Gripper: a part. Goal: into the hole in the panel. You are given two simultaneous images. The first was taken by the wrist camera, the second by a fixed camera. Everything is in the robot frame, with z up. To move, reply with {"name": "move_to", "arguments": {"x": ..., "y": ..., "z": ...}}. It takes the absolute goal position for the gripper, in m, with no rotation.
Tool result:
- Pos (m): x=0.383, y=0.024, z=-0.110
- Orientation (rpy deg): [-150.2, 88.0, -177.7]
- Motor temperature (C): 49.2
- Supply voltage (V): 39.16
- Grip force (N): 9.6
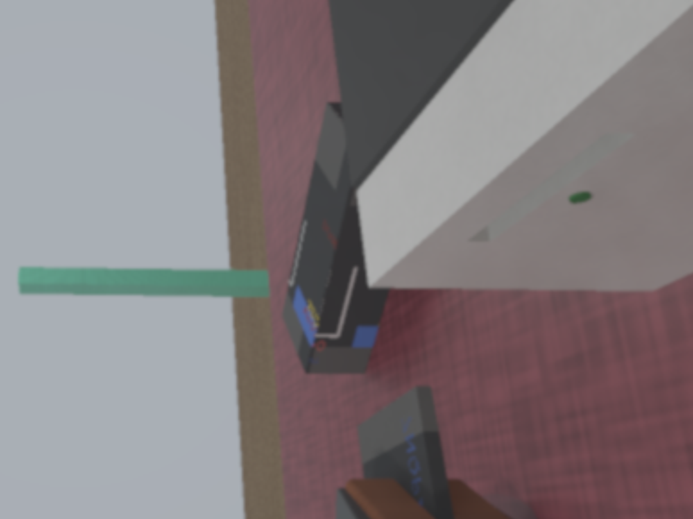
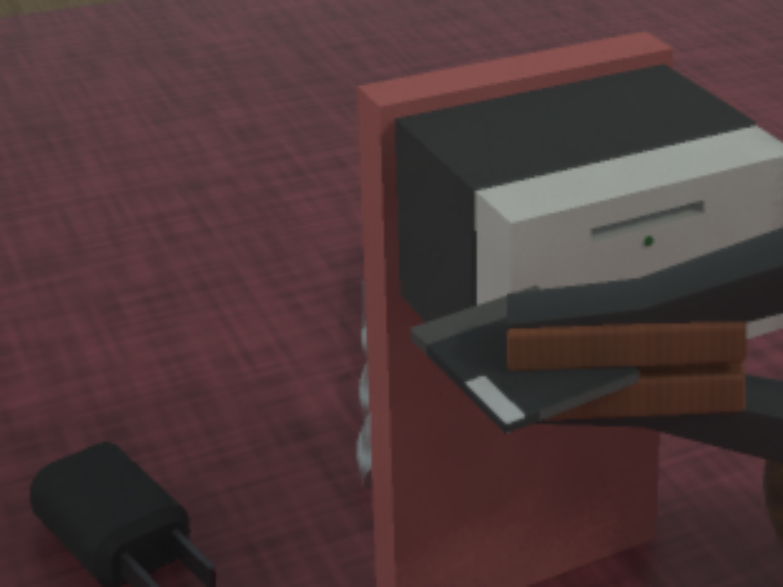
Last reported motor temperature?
49.2 C
